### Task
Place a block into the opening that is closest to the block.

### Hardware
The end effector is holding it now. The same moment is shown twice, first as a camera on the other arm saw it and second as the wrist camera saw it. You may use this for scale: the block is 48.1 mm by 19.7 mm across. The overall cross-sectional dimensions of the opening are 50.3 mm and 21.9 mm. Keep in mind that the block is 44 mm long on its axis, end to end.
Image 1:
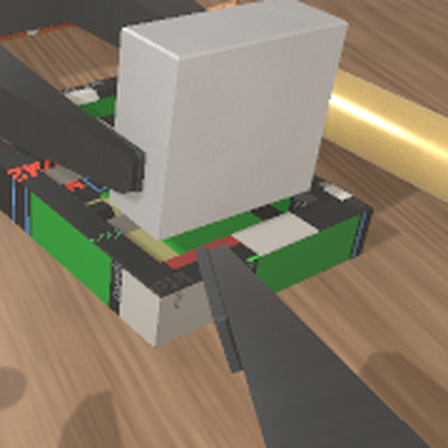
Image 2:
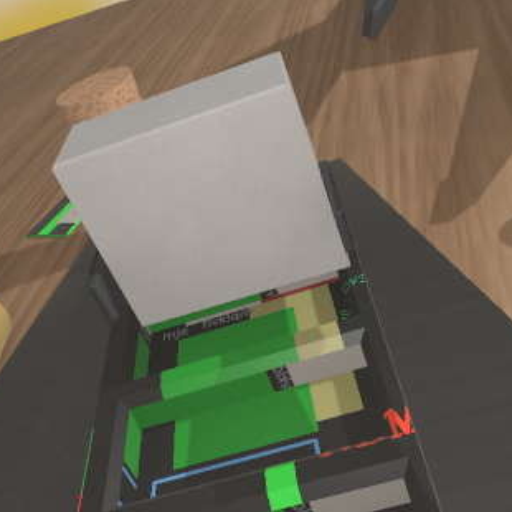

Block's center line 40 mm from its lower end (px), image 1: [235, 41]
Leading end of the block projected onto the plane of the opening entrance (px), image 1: [208, 218]
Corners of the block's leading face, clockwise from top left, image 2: [153, 275], [334, 219], [348, 267], [146, 326]
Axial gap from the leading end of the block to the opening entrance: 6.3 mm
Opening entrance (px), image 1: [209, 205]
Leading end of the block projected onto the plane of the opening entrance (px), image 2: [251, 291]
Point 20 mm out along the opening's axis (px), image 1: [219, 136]
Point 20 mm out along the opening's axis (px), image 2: [203, 242]
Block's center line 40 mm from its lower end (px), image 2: [176, 123]

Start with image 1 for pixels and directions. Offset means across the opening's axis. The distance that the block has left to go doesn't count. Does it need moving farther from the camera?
Yes.

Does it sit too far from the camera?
No.

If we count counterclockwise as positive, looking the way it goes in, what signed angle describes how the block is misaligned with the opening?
-2°
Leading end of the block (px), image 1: [211, 197]
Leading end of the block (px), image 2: [243, 271]
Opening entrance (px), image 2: [234, 309]

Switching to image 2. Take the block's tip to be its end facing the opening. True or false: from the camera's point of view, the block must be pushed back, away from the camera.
False

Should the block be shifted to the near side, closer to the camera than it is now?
Yes
